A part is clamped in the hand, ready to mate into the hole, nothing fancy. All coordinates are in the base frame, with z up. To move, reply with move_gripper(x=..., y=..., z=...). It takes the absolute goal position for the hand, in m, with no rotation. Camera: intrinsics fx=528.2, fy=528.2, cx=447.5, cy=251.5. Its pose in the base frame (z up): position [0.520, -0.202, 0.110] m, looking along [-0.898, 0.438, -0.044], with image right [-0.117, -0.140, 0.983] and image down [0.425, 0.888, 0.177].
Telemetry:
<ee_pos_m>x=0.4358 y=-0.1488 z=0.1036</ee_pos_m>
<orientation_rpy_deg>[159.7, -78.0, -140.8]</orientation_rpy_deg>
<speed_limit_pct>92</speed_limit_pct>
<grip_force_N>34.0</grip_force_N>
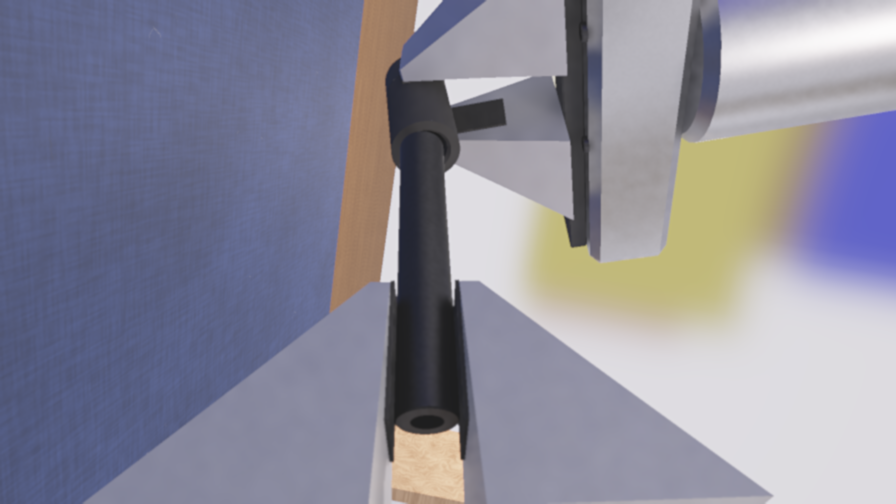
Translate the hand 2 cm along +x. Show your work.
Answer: Now at x=0.4358 y=-0.1488 z=0.1036
Move by x=0.0200 y=0.0000 z=0.0000
x: 0.4358 + 0.0200 = 0.4558
y: -0.1488 + 0.0000 = -0.1488
z: 0.1036 + 0.0000 = 0.1036
=> move_gripper(x=0.4558, y=-0.1488, z=0.1036)
